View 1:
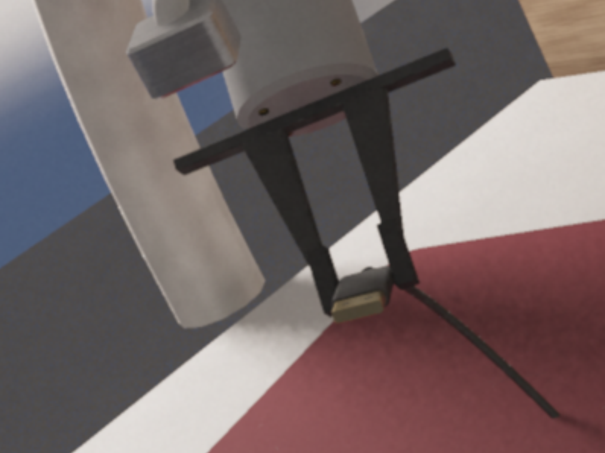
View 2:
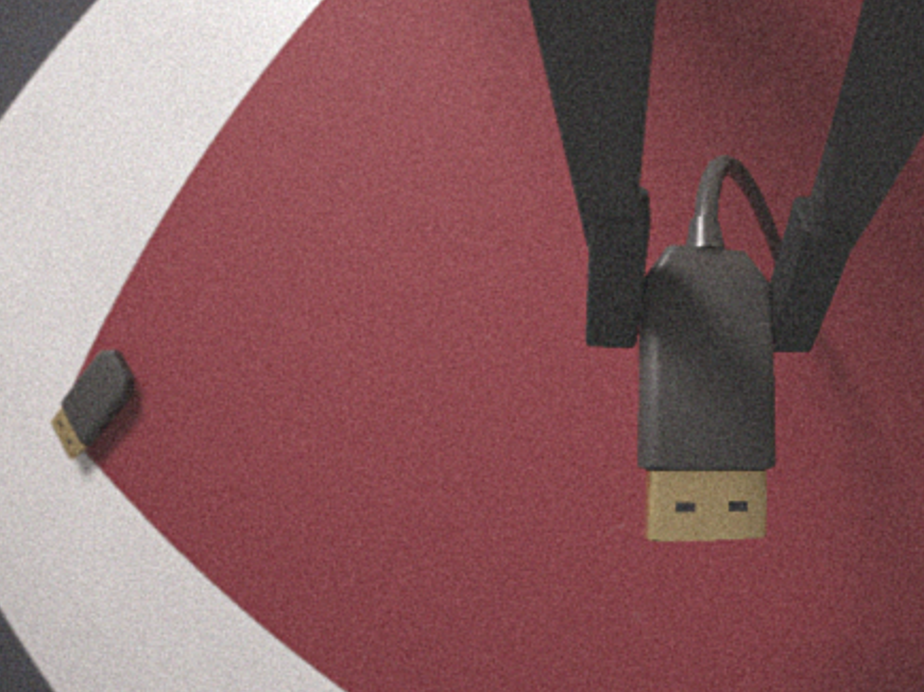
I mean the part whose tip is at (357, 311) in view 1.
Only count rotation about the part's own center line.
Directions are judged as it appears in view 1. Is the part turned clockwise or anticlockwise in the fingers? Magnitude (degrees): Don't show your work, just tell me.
7 deg clockwise
